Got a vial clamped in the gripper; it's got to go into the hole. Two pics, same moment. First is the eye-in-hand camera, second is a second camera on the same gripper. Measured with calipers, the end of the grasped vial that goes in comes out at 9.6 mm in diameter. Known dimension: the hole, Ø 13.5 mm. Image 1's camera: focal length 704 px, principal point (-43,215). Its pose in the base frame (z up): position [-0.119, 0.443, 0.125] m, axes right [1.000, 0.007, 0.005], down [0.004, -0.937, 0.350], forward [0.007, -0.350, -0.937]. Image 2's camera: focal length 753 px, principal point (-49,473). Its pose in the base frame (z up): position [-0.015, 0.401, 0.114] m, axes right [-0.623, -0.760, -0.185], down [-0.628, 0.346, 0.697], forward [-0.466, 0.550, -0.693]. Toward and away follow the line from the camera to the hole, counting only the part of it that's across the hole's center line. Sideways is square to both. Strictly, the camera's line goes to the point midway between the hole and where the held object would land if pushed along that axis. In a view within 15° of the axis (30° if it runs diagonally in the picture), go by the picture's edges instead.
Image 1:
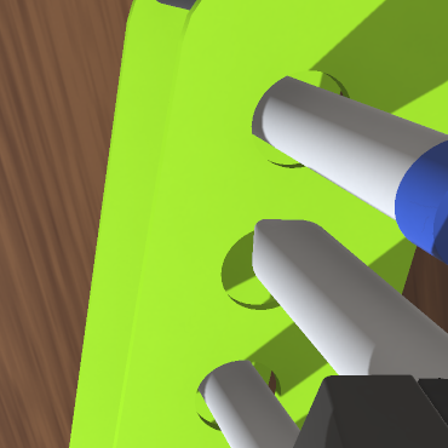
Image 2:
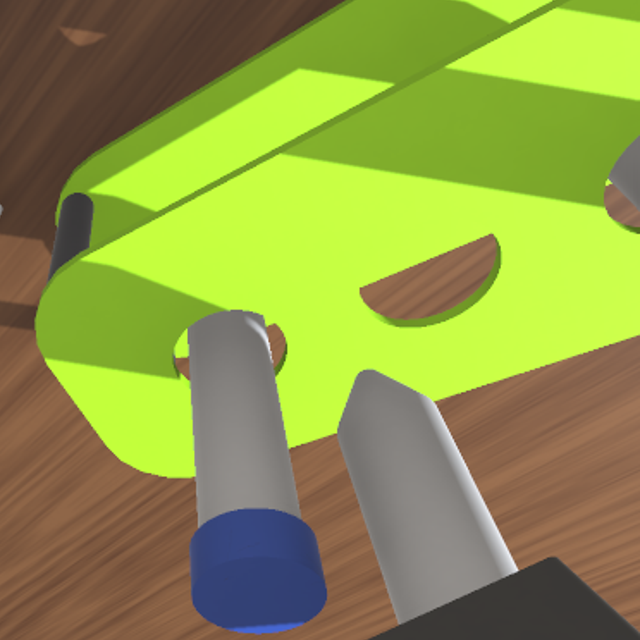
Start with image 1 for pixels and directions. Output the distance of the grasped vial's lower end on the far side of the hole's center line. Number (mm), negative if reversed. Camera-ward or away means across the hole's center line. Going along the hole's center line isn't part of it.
-9.7

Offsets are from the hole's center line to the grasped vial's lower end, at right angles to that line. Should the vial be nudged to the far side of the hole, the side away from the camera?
Yes

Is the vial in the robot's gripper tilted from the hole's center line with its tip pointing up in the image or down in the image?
Up

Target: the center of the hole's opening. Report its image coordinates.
(267,269)

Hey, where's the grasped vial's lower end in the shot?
(263,227)

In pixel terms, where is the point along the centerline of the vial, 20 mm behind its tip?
(338,302)

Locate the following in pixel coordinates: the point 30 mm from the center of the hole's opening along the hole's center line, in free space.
(384,387)

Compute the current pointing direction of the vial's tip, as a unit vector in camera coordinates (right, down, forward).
[0.00, -0.39, 0.92]

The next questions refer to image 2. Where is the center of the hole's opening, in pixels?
(428,275)

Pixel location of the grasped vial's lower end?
(367,377)

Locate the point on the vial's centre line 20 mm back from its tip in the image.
(418,503)

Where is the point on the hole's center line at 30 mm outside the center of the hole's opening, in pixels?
(520,463)

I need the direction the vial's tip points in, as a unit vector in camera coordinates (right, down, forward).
[0.15, -0.68, 0.71]

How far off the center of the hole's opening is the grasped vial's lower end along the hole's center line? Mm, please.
6.6 mm

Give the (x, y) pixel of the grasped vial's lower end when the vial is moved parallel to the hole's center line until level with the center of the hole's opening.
(356,343)

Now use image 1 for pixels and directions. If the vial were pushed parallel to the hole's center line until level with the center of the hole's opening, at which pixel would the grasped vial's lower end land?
(244,210)
